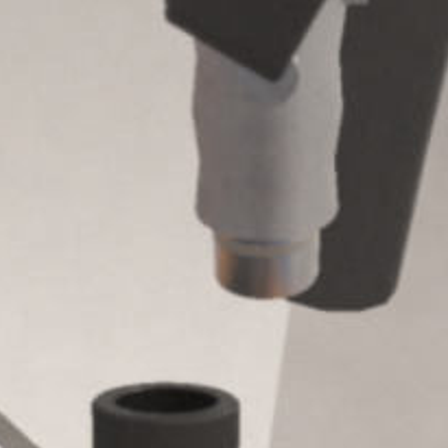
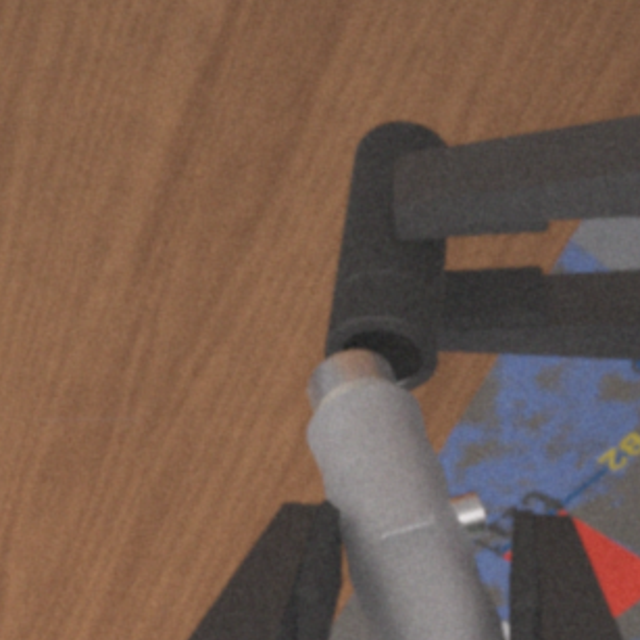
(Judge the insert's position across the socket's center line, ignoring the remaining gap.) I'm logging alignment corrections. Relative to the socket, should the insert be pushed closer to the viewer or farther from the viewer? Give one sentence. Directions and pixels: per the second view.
It should be pushed farther from the viewer.
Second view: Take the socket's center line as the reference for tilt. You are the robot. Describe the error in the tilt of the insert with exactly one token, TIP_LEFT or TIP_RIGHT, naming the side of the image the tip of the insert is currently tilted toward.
TIP_LEFT
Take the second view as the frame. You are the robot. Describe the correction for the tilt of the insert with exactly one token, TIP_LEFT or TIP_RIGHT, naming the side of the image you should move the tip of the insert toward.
TIP_RIGHT
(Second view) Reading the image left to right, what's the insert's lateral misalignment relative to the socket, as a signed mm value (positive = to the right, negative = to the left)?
-3.8 mm
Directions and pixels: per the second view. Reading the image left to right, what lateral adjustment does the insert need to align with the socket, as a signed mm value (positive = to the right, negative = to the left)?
+3.8 mm
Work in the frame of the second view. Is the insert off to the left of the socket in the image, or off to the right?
It's off to the left.
